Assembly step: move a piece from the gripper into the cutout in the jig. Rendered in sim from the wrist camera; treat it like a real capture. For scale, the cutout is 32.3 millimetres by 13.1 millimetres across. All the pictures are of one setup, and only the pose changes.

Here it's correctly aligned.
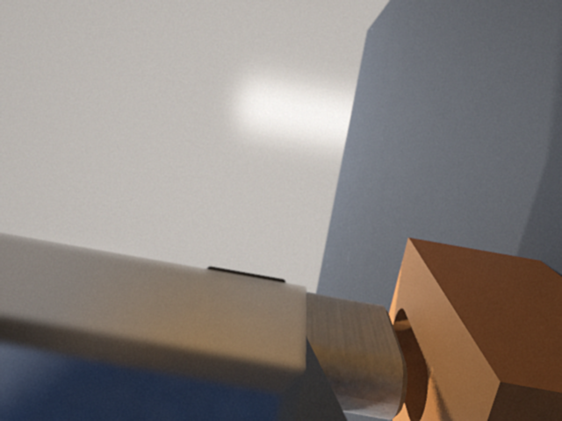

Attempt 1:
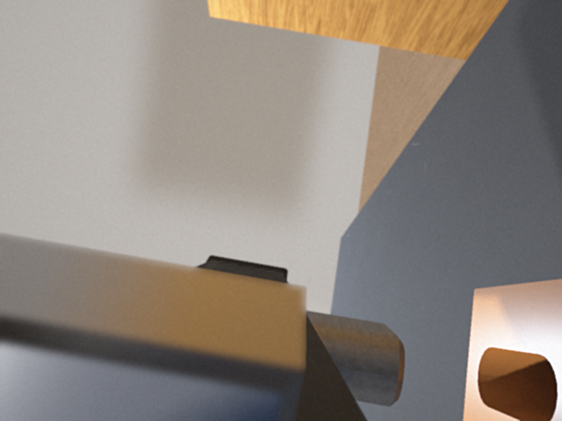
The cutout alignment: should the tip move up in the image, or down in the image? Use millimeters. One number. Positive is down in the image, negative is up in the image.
0

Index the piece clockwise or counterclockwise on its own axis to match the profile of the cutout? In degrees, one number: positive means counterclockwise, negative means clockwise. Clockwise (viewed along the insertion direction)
6

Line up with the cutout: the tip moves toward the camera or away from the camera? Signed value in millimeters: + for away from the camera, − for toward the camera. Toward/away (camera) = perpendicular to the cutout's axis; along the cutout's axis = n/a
0

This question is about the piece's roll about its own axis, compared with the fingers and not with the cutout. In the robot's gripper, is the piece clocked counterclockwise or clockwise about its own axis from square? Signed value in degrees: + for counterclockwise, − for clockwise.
21

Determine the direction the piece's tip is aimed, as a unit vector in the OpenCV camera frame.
[0.98, 0.15, -0.10]

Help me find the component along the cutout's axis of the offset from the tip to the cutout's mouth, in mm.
25

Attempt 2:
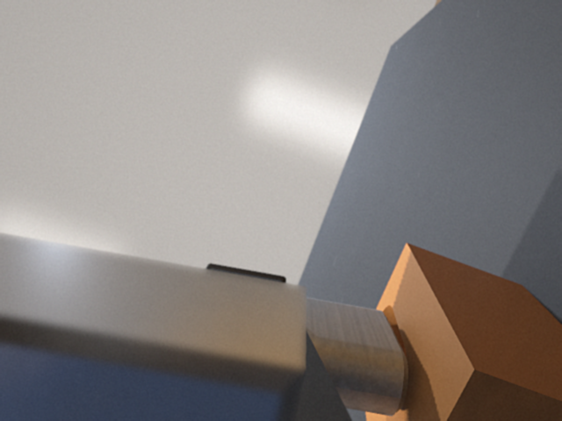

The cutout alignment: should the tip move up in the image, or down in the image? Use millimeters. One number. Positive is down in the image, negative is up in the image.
-1

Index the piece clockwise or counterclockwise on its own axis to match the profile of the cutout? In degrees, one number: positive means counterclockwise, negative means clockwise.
-6

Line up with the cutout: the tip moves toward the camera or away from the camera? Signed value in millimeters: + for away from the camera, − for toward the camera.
9

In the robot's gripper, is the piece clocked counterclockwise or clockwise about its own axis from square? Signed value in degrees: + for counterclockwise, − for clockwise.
6

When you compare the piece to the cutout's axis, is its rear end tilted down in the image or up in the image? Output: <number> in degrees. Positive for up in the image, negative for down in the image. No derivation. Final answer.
-10

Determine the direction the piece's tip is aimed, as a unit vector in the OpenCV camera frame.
[0.98, 0.17, -0.01]

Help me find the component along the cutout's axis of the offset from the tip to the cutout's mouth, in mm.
2

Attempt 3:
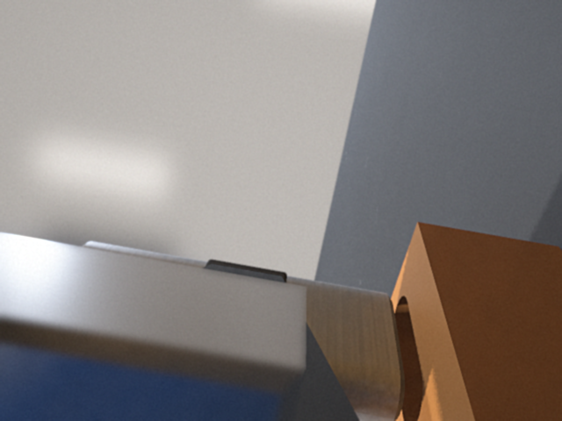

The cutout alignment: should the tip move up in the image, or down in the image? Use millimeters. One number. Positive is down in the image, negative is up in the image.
0

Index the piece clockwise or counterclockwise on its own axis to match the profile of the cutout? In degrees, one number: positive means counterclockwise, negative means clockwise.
0

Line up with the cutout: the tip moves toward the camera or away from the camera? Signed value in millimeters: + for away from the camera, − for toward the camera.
0

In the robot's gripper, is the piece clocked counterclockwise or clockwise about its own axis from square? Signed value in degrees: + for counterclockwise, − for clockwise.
-15

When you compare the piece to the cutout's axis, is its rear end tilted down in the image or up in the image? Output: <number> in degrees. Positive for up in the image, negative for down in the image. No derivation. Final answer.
0

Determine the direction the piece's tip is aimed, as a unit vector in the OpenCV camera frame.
[0.98, 0.17, -0.01]

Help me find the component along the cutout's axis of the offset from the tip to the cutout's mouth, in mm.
3

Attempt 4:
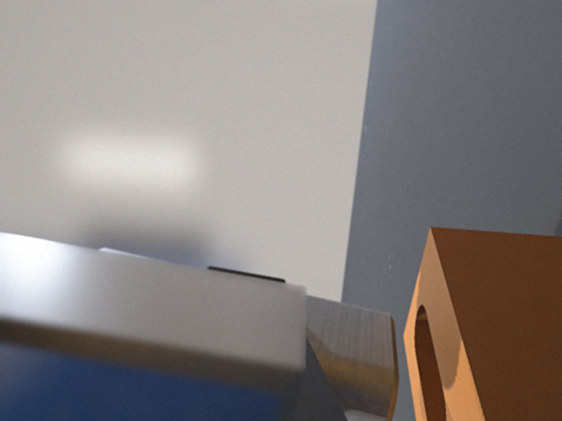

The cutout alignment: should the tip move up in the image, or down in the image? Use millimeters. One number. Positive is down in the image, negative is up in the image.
0

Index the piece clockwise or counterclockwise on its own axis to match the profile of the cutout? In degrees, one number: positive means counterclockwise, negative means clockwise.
-18

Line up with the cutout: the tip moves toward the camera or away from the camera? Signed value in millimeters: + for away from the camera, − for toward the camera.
0

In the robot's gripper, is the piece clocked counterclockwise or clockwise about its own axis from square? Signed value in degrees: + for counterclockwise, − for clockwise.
0

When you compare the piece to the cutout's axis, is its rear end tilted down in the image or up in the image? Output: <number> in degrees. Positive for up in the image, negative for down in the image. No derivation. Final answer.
8

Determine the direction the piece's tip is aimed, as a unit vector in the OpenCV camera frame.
[0.97, 0.20, -0.14]

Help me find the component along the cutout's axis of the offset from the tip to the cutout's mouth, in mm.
7

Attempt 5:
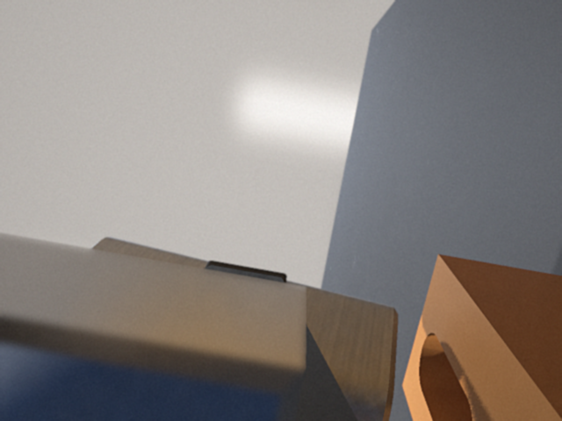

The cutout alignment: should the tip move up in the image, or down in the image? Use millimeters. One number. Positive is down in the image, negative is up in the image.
3

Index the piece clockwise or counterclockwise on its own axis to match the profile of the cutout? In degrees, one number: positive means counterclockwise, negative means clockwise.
12

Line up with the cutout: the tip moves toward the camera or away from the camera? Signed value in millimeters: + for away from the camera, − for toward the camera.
-4

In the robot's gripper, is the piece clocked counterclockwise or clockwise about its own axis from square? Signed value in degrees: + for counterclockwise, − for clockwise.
-12

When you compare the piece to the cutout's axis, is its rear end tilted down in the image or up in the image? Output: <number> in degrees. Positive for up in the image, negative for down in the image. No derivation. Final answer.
5

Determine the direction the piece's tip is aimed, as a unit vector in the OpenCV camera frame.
[0.96, 0.21, -0.17]

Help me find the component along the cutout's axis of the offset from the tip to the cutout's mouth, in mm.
9

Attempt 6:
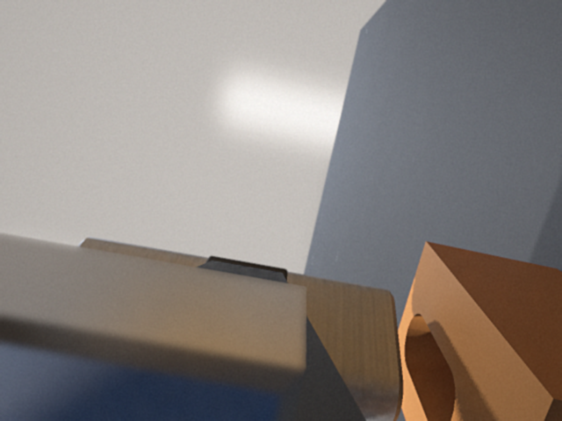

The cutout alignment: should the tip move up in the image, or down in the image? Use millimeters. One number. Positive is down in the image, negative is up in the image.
2

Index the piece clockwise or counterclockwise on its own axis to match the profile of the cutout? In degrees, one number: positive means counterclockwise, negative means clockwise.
21

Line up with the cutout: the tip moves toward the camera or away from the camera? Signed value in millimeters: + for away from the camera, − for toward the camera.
-2

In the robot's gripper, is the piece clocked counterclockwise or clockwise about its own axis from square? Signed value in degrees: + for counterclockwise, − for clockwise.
-21

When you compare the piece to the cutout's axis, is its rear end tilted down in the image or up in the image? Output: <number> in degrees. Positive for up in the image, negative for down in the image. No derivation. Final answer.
-1

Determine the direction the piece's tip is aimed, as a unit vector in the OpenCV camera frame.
[0.98, 0.17, -0.01]

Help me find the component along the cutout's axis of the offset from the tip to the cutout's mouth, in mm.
7

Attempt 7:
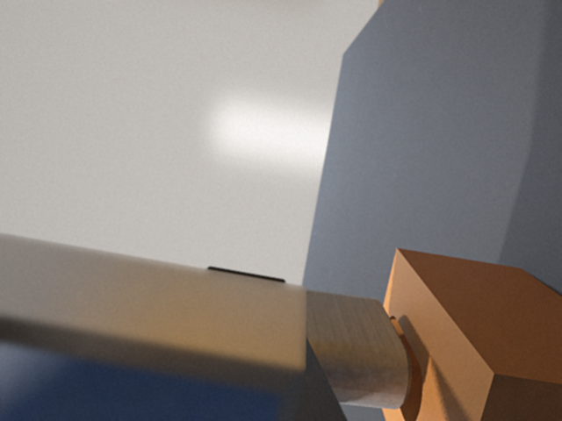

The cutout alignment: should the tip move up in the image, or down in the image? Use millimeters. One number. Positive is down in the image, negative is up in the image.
3

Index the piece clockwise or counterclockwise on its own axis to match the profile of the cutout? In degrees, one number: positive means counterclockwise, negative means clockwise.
3

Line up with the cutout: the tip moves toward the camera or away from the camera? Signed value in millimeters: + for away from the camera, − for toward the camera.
2

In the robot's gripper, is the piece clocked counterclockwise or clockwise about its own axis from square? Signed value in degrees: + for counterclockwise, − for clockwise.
0

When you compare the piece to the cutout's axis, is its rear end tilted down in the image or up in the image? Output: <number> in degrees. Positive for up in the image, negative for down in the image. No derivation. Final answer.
-2

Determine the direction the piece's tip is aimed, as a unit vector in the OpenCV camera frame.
[0.99, 0.15, 0.09]

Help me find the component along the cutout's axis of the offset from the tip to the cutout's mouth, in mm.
3
